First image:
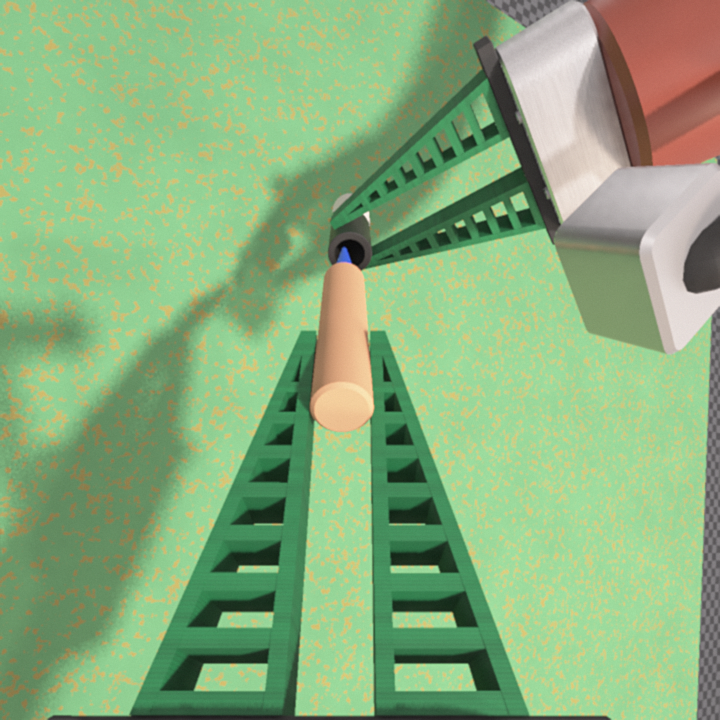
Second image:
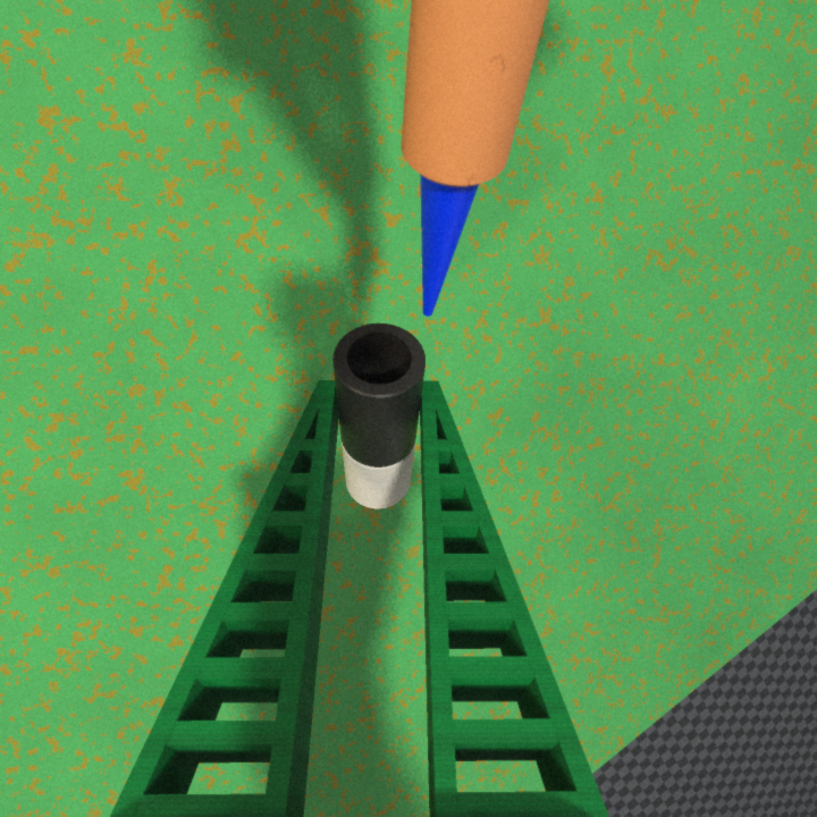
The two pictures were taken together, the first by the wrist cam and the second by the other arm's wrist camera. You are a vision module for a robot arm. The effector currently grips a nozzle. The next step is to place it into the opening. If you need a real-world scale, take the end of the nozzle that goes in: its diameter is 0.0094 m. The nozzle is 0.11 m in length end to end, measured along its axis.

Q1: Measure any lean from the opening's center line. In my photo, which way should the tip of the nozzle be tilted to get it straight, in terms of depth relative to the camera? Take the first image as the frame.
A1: Toward the camera
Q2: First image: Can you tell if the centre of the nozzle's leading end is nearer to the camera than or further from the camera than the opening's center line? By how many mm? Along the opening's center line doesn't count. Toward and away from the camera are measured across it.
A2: nearer, 9 mm
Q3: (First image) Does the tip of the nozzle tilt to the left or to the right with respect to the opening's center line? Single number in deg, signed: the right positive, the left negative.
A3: -1
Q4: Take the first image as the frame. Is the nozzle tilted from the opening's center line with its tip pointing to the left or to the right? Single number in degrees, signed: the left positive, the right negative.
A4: 1
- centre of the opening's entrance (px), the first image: (349, 253)
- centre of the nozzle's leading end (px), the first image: (344, 249)
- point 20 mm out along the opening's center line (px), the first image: (349, 271)
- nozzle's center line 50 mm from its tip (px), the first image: (343, 300)
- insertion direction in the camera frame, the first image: [-0.01, -0.56, 0.83]
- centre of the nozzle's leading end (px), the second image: (427, 312)
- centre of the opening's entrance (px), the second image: (379, 357)
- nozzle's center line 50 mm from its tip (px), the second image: (475, 24)
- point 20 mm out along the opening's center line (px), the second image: (380, 294)
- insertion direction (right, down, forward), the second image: [-0.05, 0.53, 0.85]
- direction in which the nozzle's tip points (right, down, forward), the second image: [-0.08, 0.50, 0.86]
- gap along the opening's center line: 19 mm
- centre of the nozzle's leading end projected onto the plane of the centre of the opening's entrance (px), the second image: (420, 369)
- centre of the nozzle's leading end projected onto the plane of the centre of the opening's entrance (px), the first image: (344, 234)
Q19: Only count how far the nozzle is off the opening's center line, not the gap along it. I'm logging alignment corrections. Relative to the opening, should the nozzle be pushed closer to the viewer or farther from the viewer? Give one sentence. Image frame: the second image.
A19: It should be pushed farther from the viewer.
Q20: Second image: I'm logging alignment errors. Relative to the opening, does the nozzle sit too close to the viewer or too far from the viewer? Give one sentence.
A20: It sits too close to the viewer.
